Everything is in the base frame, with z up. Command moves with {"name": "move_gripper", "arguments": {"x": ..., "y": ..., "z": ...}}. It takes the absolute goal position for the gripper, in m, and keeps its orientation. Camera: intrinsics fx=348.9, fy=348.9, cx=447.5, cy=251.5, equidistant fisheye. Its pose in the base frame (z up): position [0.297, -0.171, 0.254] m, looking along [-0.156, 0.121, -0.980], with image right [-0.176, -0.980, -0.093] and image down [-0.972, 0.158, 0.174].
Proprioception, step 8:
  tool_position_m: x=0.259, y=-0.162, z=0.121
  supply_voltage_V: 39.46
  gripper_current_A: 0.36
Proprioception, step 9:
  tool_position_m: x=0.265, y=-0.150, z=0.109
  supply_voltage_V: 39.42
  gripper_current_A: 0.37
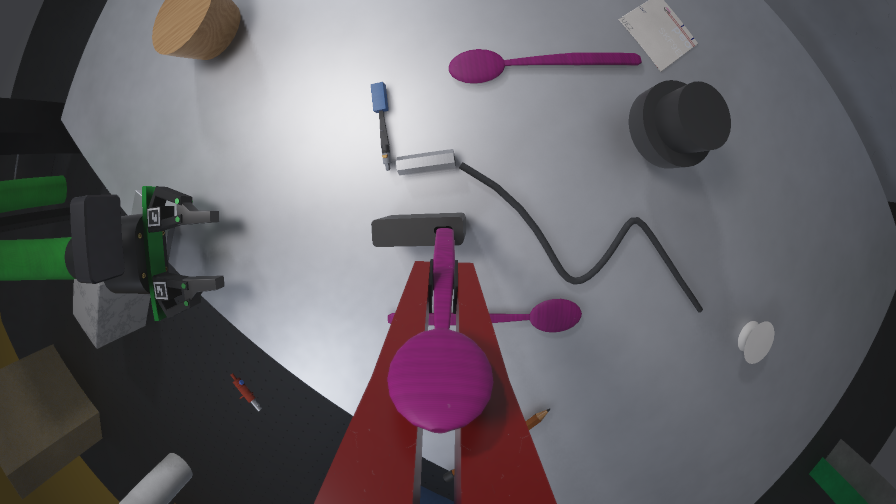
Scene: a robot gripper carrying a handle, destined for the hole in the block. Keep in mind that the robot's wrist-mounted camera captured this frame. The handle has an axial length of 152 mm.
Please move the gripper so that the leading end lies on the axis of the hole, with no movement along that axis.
{"name": "move_gripper", "arguments": {"x": 0.265, "y": -0.149, "z": 0.109}}
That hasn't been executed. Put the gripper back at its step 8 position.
{"name": "move_gripper", "arguments": {"x": 0.259, "y": -0.162, "z": 0.121}}
